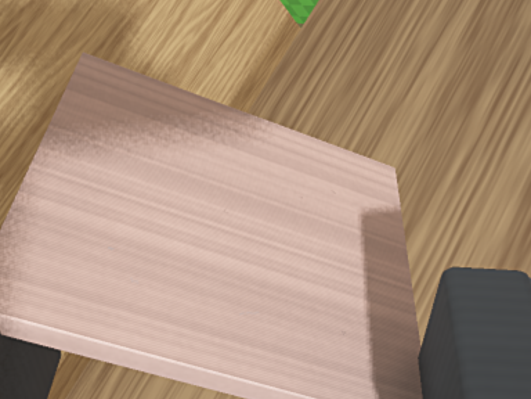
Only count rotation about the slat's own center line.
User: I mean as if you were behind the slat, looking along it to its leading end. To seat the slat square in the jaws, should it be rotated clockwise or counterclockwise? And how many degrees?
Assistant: 22 degrees counterclockwise
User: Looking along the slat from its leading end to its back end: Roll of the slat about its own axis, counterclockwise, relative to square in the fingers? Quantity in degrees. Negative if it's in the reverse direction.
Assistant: 22
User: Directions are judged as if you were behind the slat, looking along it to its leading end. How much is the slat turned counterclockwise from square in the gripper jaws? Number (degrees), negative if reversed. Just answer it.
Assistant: -22
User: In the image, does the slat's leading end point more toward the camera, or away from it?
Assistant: away
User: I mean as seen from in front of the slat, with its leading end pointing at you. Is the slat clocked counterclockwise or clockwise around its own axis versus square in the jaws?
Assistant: counterclockwise
